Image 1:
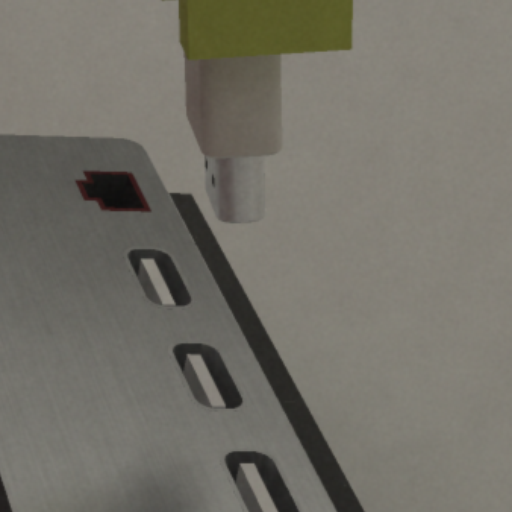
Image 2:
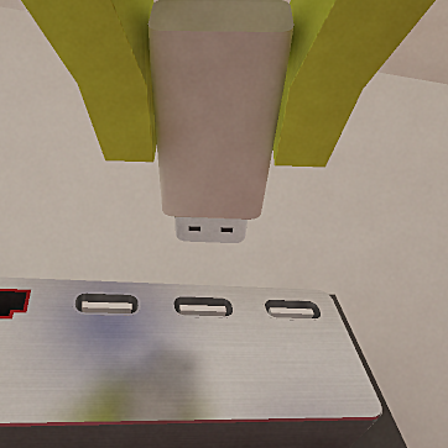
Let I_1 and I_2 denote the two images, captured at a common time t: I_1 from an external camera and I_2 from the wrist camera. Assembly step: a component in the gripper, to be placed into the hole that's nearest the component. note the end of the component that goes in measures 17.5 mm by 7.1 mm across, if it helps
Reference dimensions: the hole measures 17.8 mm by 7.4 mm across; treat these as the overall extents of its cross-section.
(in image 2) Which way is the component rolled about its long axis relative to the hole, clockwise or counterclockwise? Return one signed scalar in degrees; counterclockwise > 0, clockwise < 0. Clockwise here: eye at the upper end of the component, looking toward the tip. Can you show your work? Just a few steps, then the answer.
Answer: Across its tip, its midline runs from (175, 231) to (245, 233)
Matched to the hole, that would run from (175, 235) to (244, 229)
So it's rolled about 9° clockwise
Answer: -9

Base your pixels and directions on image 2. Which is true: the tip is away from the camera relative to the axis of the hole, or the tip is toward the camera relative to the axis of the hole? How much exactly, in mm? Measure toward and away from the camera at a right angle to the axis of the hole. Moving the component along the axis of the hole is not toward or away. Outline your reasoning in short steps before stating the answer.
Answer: Image 2: tip at (210, 232), hole at (203, 306)
Image 1: tip at (234, 202), hole at (207, 375)
Let g be the gap along the axis, d the offset away from image 2's camera, and s the offset to the right in image 2
s ≈ -3.4 mm
In image 2 it looks 18.5 mm out along the axis: 0.69 g + 0.72 d + 0.01 s = 18.5
In image 1 it looks -1.1 mm across the axis (right is positive): 1.0 d + 0.07 s = -1.1
Solving: g = 27.8 mm, d = -0.9 mm
Answer: Toward, 0.9 mm

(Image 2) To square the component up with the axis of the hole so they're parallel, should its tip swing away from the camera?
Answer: No

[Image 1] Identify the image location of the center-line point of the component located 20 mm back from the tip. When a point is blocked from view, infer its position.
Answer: (231, 72)

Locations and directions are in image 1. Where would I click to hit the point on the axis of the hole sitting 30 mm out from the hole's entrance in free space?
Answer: (243, 201)

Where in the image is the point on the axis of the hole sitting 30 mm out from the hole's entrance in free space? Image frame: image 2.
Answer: (226, 226)

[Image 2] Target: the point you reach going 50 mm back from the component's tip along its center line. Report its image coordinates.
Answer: (220, 17)

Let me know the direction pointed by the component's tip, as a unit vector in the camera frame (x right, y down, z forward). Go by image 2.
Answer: [0.02, 0.58, 0.82]

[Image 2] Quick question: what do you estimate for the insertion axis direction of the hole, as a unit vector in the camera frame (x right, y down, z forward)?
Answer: [-0.15, 0.70, 0.70]

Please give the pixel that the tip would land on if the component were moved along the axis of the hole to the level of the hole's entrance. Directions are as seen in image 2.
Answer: (191, 305)

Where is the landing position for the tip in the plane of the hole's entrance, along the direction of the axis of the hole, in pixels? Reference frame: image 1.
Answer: (202, 362)
